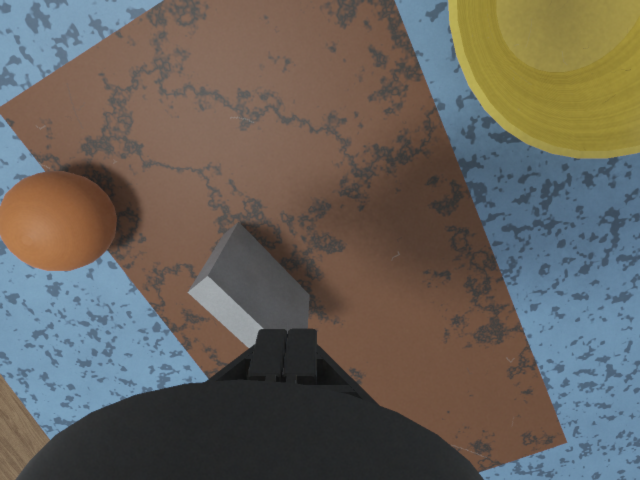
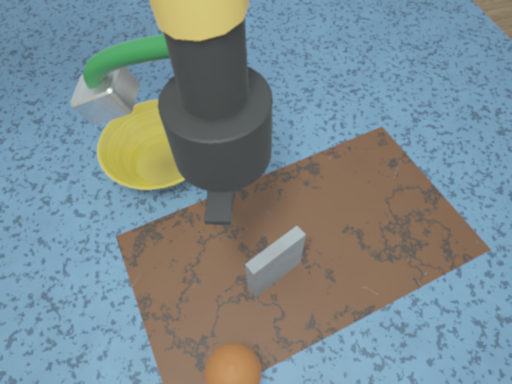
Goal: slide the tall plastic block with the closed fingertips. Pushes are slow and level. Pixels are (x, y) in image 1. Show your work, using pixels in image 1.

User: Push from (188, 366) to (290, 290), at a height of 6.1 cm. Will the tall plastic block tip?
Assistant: Center of mass: (259, 293)
The push is 6.1 cm up, and the edge of the base is 0.7 cm past the center of mass.
Tipping takes table friction over about 0.1, and most tables have more.
Answer: Yes
